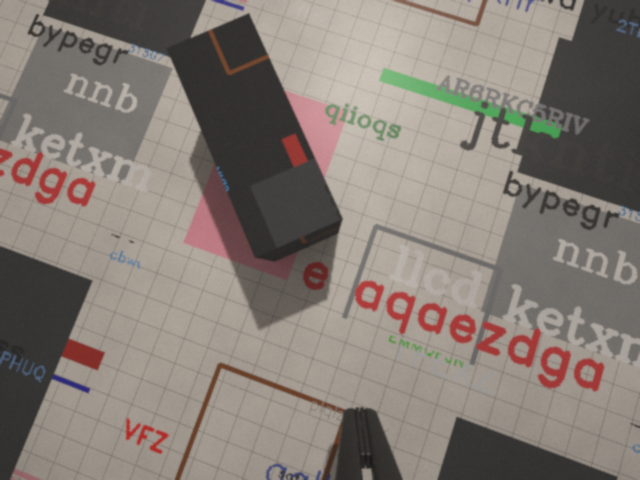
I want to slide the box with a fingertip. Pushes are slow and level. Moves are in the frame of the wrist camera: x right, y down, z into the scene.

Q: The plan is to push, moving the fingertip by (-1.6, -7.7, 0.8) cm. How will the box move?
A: It slides, and turns counterclockwise by about 10° (seen from above).

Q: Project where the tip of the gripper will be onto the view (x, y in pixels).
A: (310, 172)

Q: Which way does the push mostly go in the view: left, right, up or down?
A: up

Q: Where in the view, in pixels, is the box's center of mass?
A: (263, 153)

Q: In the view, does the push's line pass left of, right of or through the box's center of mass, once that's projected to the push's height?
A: Right of it

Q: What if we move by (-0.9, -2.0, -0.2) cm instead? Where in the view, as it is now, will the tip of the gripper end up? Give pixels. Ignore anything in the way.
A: (332, 350)

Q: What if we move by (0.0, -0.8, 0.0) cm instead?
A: (358, 388)
